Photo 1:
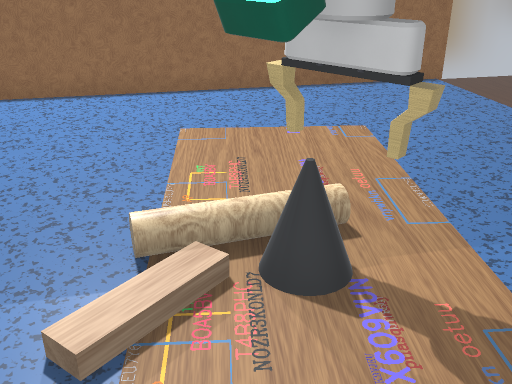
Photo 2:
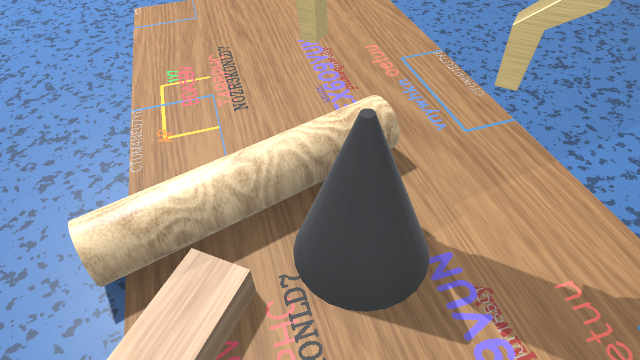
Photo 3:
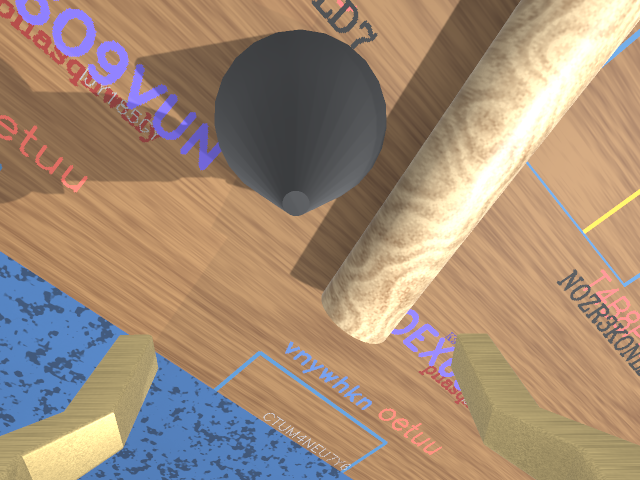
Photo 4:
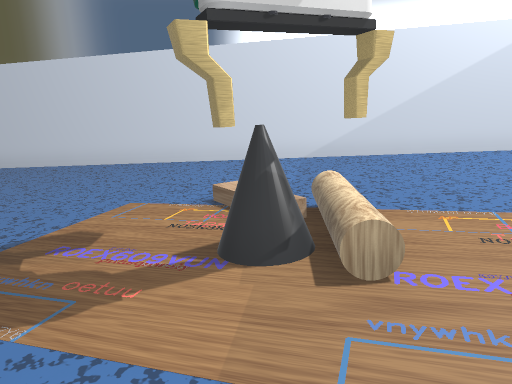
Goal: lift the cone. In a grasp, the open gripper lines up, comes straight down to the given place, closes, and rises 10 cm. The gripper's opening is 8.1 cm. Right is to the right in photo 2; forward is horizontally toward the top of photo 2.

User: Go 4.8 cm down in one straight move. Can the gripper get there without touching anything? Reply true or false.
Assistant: true
